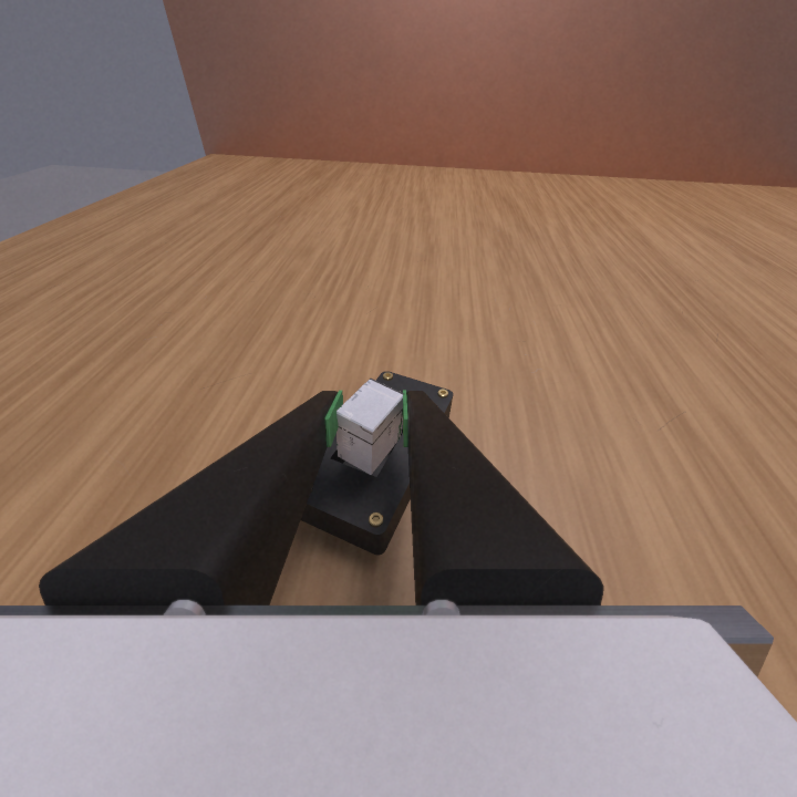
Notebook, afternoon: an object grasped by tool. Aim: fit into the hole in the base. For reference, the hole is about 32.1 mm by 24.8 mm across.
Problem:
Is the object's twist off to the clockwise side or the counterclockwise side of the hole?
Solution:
clockwise
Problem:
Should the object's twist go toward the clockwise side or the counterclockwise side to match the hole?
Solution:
counterclockwise
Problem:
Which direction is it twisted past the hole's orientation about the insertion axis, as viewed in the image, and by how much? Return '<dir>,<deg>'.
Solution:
clockwise,7
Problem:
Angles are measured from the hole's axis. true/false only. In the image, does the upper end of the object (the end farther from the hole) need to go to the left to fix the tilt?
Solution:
true
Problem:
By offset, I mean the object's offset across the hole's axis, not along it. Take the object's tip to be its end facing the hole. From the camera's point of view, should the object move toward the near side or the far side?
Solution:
Toward the far side.
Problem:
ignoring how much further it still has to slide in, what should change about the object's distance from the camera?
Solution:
make it farther
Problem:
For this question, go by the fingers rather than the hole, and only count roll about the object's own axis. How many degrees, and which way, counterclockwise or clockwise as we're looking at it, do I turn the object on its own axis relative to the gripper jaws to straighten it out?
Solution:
31 degrees counterclockwise
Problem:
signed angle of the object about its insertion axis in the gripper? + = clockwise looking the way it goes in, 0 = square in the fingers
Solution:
+31°
